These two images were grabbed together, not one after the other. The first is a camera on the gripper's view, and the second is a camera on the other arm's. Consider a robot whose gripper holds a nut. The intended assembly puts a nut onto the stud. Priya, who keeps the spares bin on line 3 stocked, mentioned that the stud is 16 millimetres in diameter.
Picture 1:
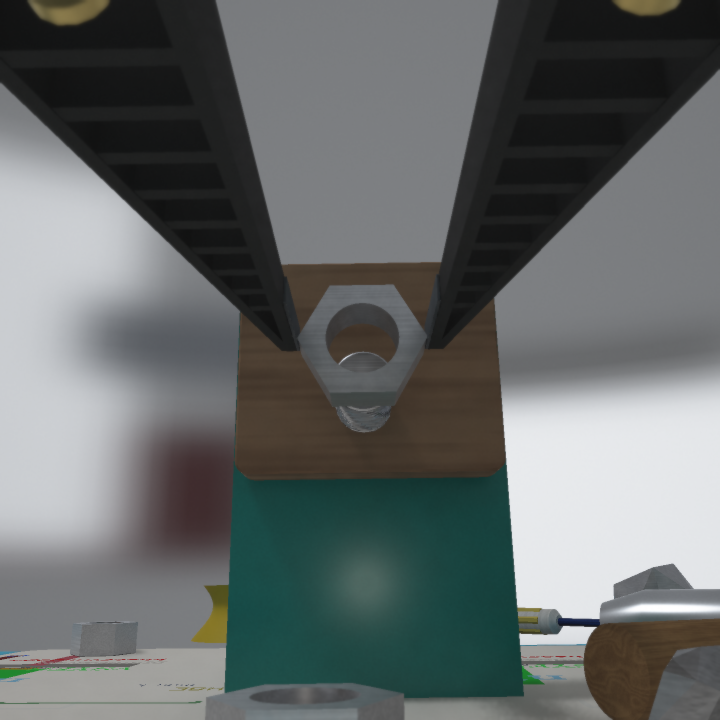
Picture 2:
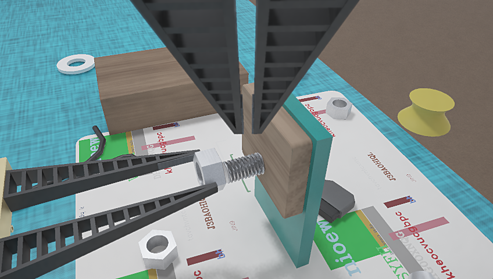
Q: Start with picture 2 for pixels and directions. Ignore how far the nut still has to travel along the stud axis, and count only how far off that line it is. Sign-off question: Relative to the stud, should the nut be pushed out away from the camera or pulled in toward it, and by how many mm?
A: Out away from the camera, 4 mm
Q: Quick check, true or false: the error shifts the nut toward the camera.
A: True
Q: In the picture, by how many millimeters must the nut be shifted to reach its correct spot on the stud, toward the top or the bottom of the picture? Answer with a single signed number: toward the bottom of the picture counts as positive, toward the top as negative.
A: +4 mm
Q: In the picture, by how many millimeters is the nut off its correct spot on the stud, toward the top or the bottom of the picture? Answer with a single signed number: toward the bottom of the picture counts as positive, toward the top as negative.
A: -4 mm
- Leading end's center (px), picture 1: (362, 355)
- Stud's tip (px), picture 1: (363, 380)
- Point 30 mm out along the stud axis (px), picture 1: (362, 341)
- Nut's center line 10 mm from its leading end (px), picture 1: (362, 342)
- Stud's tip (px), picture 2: (225, 172)
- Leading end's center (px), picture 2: (218, 168)
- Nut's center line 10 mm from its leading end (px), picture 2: (204, 172)
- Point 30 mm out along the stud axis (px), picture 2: (182, 184)
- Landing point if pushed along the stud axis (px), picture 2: (224, 167)
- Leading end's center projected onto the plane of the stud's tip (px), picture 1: (362, 360)
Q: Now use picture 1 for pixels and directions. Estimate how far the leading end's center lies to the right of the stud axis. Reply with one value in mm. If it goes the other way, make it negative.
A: 0
